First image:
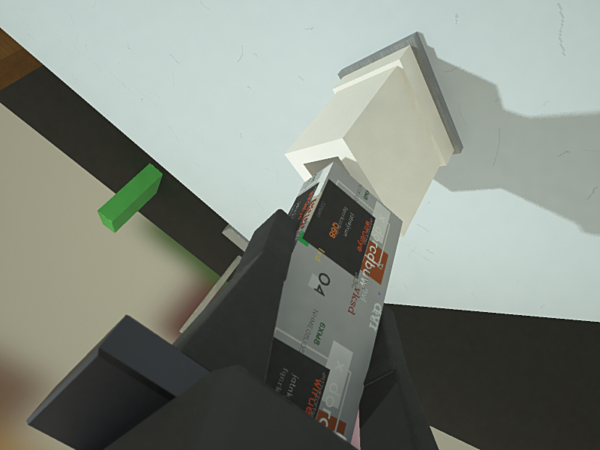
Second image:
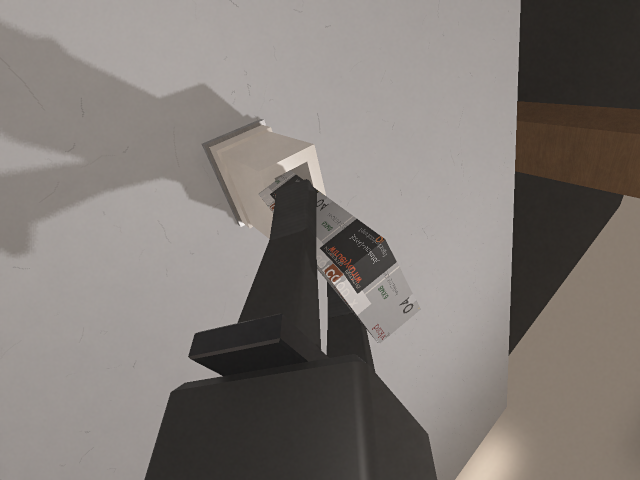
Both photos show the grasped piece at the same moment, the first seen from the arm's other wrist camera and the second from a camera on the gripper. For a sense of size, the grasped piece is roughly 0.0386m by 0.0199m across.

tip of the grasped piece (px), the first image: (352, 201)
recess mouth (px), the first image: (343, 195)
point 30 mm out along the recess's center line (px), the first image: (308, 248)
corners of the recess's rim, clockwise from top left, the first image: (302, 163), (338, 156), (383, 226), (347, 225)
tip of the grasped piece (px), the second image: (293, 209)
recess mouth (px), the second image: (300, 202)
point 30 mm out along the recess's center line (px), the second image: (334, 220)
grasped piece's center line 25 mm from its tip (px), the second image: (312, 228)
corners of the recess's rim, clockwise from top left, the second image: (274, 178), (307, 161), (322, 221), (294, 239)
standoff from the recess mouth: 4 mm
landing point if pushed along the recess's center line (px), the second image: (289, 207)
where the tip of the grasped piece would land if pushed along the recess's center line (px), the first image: (357, 195)
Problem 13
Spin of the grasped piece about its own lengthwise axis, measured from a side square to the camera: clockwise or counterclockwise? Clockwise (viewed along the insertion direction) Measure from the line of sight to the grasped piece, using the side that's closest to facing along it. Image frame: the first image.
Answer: clockwise
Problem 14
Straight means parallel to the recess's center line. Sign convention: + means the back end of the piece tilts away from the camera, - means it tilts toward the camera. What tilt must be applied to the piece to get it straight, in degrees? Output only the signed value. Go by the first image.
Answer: +7
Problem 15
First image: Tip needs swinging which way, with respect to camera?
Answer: Toward the camera.
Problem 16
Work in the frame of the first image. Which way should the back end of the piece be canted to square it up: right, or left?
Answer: It should be canted left.
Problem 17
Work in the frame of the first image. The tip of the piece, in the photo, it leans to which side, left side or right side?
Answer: left
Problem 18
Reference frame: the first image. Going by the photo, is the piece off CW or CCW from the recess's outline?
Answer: It's off 15° CCW.
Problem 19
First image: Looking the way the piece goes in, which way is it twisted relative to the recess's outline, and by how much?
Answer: Counterclockwise, 15°
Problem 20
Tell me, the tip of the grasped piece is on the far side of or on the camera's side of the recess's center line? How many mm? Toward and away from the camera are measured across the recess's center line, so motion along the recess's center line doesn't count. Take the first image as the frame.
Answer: 5 mm to the camera's side
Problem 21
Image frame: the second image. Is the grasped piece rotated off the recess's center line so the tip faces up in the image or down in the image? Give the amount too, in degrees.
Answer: 7° up
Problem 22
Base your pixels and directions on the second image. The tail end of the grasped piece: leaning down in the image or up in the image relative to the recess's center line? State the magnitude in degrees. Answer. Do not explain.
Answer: 7° down
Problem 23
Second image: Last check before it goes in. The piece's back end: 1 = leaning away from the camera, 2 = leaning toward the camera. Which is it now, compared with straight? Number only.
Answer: 2
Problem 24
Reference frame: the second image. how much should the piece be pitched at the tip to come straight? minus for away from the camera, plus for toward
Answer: +10°
